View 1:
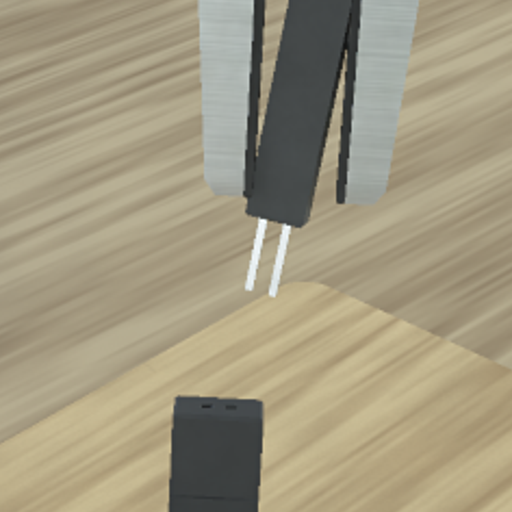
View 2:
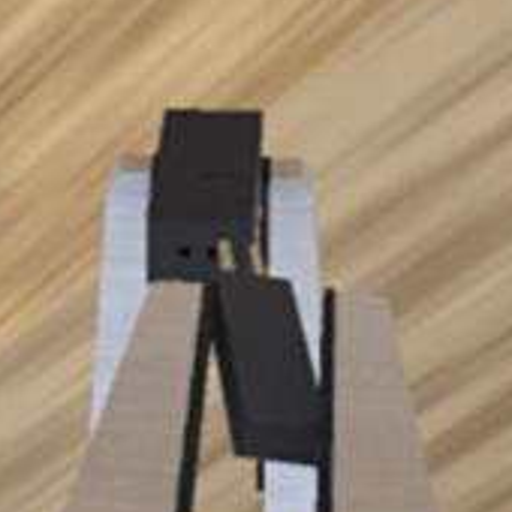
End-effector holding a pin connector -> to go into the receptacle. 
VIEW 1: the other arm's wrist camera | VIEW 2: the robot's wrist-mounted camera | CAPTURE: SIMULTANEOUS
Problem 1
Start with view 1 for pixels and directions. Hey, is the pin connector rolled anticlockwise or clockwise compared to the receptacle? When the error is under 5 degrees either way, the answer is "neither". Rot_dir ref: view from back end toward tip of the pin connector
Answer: clockwise
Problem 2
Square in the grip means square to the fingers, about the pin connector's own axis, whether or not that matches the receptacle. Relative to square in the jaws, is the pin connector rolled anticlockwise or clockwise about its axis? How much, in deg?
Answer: 9.3 degrees clockwise
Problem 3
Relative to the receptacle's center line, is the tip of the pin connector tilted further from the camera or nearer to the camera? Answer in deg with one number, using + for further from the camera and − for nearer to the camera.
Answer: 0.5
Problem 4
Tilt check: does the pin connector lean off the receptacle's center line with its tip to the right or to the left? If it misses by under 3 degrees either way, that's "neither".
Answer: left
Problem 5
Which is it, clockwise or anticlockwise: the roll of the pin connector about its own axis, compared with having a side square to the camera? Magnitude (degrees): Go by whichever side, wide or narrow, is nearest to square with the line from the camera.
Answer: Unclear from this view: probably between 18.0 degrees clockwise and 15.0 degrees anticlockwise. I'd look again from closer, or from another side.
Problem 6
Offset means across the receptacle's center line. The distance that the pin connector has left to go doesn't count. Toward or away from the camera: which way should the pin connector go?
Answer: Toward the camera
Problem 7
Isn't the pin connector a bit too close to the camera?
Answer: No
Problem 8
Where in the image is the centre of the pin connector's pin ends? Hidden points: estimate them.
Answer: (260, 292)
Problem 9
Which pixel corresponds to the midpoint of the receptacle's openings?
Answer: (219, 406)
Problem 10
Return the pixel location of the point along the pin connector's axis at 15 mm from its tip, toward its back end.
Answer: (291, 148)
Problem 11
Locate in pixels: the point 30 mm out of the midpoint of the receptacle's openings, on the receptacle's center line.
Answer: (235, 107)
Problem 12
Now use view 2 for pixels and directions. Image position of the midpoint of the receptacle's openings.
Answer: (199, 253)
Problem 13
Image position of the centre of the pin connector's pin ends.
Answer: (237, 247)
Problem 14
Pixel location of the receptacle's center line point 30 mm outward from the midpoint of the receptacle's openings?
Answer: (177, 430)
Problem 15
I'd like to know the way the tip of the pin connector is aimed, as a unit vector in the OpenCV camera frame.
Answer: [-0.09, -0.47, 0.88]
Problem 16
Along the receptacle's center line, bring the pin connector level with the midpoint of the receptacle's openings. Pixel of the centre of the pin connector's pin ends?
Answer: (243, 191)
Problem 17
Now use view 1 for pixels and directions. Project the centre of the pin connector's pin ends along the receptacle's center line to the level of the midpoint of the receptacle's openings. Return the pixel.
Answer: (254, 391)
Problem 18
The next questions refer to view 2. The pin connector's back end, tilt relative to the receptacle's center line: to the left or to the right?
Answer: right
